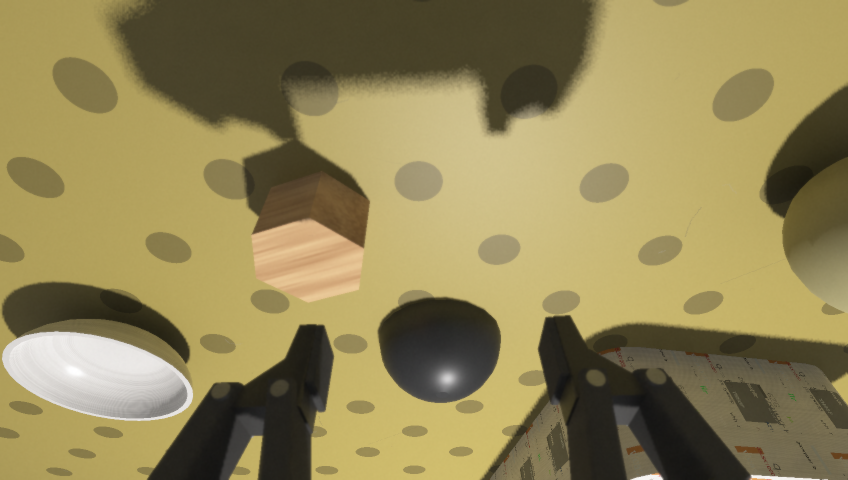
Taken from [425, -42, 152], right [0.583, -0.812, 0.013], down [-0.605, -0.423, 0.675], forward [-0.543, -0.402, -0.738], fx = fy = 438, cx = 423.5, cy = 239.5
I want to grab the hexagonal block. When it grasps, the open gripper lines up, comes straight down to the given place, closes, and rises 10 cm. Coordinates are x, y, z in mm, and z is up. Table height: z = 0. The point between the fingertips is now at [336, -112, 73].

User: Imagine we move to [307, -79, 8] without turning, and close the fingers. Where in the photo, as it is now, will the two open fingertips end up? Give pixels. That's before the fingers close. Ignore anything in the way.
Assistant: [251, 218] and [404, 212]

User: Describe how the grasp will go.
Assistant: It's held firmly, and lifts cleanly.

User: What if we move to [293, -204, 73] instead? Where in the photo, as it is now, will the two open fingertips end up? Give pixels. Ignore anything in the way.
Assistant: [469, 454] and [615, 450]

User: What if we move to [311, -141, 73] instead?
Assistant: [368, 398] and [546, 392]

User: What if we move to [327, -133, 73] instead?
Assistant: [373, 373] and [565, 366]

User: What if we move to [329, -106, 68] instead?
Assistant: [305, 332] and [508, 325]

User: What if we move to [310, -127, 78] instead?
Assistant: [332, 404] and [520, 398]

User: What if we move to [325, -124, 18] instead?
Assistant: [360, 254] and [513, 248]

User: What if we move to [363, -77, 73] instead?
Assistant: [253, 240] and [520, 229]

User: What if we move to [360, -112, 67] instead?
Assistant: [370, 284] and [596, 276]
